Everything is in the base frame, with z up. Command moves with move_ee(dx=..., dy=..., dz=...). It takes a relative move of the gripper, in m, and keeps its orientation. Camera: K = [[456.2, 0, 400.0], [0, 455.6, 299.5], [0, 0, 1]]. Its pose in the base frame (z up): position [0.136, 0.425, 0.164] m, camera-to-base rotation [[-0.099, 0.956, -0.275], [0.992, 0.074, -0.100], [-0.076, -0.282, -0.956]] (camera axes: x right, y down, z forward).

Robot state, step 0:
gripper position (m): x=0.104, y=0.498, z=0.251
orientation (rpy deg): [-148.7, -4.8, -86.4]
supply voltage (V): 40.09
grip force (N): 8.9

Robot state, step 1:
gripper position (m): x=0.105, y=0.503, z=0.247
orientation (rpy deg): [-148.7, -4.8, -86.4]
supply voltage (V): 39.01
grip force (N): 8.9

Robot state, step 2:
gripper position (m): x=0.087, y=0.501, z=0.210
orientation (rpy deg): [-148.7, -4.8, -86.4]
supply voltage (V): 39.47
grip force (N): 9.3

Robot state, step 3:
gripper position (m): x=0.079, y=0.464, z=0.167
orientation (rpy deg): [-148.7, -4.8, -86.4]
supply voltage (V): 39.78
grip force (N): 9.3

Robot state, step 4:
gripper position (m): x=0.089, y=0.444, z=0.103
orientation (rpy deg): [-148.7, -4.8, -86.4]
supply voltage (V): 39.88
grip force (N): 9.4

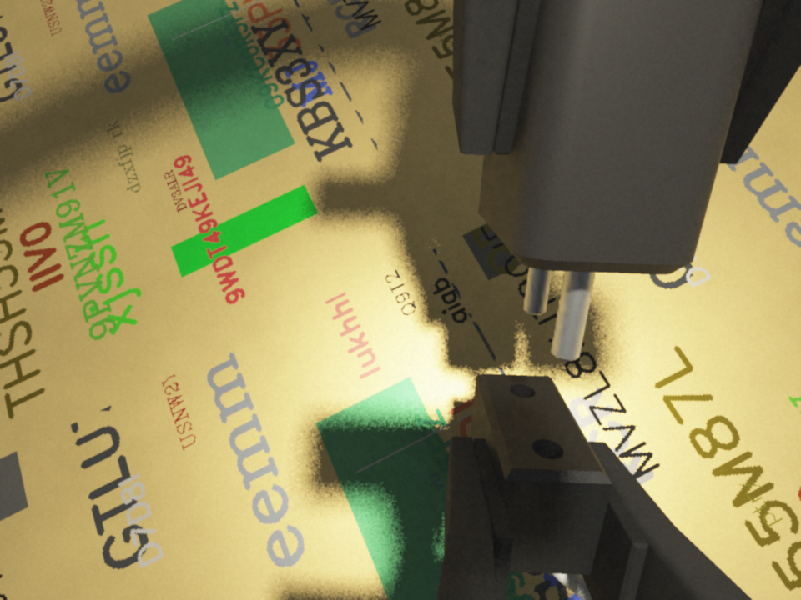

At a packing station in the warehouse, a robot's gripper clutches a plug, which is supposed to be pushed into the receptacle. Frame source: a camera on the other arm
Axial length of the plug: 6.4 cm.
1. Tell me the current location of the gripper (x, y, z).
x=0.089, y=0.444, z=0.103

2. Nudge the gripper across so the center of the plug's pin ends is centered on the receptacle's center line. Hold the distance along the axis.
move_ee(dx=0.000, dy=0.000, dz=0.000)

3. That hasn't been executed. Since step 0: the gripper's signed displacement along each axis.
x=-0.015, y=-0.054, z=-0.148

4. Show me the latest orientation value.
[-148.7, -4.8, -86.4]
